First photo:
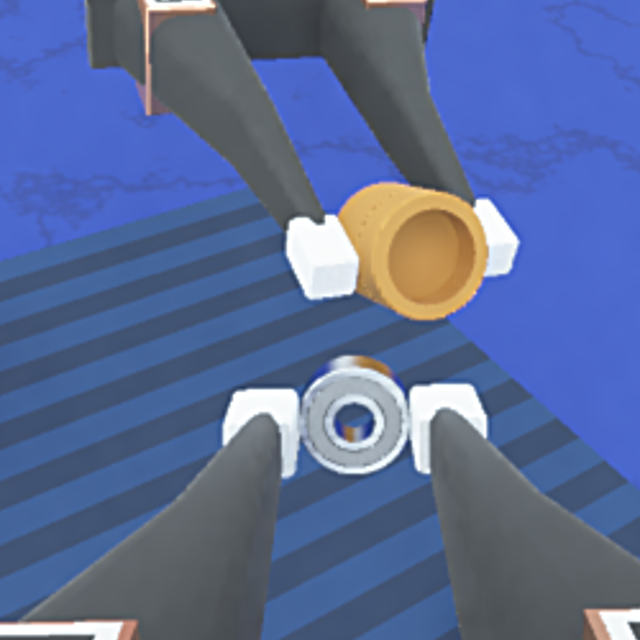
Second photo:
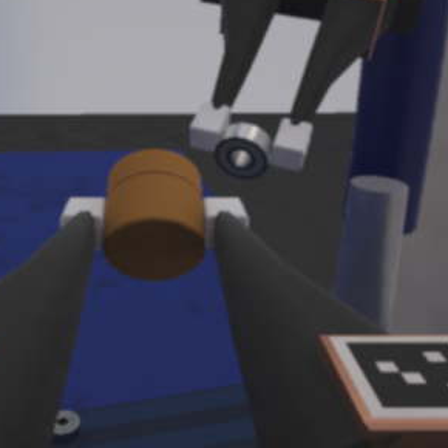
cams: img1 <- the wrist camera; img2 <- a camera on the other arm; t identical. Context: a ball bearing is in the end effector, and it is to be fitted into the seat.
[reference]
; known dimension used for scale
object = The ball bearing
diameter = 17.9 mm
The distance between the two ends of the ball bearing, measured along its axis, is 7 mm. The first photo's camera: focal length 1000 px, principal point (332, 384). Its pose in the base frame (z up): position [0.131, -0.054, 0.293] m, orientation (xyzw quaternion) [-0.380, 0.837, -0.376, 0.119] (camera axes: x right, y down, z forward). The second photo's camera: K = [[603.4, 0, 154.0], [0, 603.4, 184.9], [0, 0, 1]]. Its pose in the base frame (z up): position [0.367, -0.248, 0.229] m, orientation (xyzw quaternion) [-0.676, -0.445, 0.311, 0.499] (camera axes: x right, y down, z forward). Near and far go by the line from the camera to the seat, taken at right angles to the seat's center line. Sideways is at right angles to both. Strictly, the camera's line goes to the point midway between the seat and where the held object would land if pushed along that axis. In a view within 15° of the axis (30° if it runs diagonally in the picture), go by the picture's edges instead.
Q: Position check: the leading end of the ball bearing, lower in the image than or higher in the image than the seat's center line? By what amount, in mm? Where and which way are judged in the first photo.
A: Lower, 30.1 mm

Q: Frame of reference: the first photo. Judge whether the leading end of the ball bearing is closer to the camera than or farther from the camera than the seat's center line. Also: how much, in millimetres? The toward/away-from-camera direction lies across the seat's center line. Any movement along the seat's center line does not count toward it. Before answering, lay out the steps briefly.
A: The first photo: leading end at (354, 407), seat at (432, 257)
The second photo: leading end at (240, 158), seat at (154, 182)
Let g be the gap along the axis, d the offset away from the first photo's camera, and s the offset downward in the first photo
s ≈ 30.1 mm
In the first photo it looks -3.9 mm out along the axis: 0.45 g + 0.88 d - 0.15 s = -3.9
In the second photo it looks 7.7 mm out along the axis: 0.71 g - 0.38 d - 0.59 s = 7.7
Solving: g = 28.4 mm, d = -13.8 mm
So: Closer, 13.8 mm

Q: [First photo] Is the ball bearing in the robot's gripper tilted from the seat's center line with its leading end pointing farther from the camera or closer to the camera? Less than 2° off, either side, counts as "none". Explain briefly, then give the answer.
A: Leading end at (354, 407)
10 mm back along its center line: (354, 428)
If it were straight, that would be at (376, 426)
The difference has a component of 16.9 px closer to the camera
At about 5.7 px/mm, that's 16.9 / 5.7 = 3.0 mm
Its rear end leans asin(3.0 / 10) = 17° that way, so its leading end points farther from the camera
So: Farther

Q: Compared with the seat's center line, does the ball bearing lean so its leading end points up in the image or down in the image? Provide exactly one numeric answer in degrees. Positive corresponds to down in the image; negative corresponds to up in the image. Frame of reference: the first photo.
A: -11
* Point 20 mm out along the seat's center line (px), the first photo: (481, 274)
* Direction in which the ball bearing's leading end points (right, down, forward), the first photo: [0.01, -0.29, 0.96]
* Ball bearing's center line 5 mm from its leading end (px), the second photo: (244, 148)
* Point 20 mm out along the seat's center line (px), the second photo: (154, 133)
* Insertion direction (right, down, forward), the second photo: [0.00, 0.72, -0.70]
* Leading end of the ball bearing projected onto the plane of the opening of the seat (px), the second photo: (250, 224)
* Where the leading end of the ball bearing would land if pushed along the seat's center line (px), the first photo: (301, 366)
